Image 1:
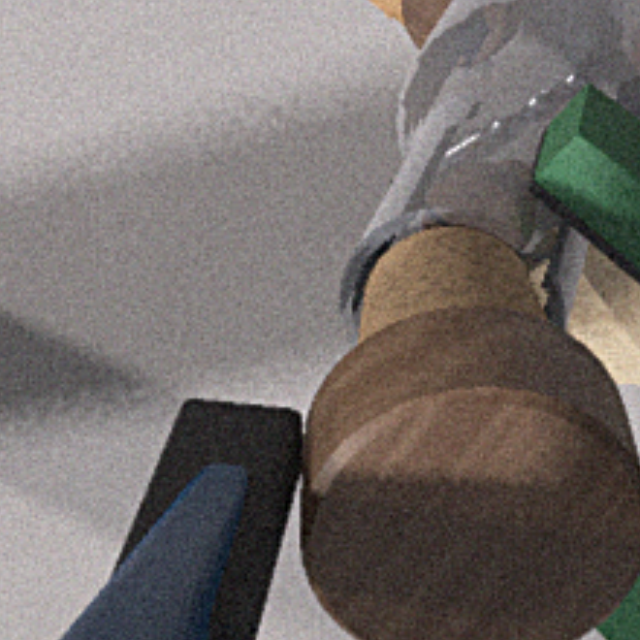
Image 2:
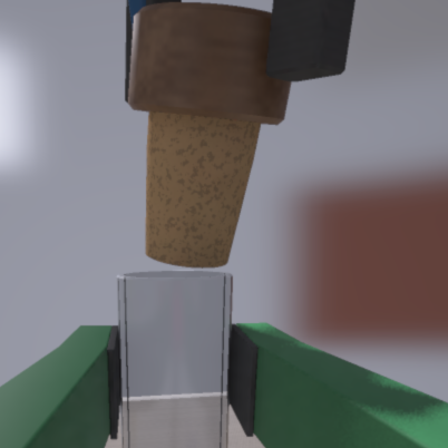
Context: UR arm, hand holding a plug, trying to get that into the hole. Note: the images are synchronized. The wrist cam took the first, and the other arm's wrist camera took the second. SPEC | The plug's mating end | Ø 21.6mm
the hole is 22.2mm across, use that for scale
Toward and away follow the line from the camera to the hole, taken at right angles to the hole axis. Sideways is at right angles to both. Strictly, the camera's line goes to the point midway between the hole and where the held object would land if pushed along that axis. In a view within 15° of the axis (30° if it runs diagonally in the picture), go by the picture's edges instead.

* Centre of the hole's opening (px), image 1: (451, 316)
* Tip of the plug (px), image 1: (450, 304)
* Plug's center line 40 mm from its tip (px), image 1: (477, 522)
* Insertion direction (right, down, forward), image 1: [0.06, -0.48, 0.87]
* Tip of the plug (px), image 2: (186, 256)
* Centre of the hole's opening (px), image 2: (174, 274)
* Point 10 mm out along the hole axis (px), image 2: (174, 226)
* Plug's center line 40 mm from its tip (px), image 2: (214, 41)
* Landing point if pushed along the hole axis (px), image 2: (186, 273)
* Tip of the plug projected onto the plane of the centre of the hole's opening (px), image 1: (455, 290)
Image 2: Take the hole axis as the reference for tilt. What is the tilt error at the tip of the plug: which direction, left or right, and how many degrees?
Left, 7°
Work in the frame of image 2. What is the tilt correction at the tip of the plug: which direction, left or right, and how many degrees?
Right, 7°
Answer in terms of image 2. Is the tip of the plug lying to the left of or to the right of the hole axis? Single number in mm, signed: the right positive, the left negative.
2.6
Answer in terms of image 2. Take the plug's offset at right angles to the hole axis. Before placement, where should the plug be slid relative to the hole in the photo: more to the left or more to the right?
It should be slid more to the left.
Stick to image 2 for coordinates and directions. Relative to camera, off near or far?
Far
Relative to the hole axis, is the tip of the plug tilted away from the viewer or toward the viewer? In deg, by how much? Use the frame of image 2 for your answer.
Away, 12°
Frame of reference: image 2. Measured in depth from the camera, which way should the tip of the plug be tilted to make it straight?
Toward the camera
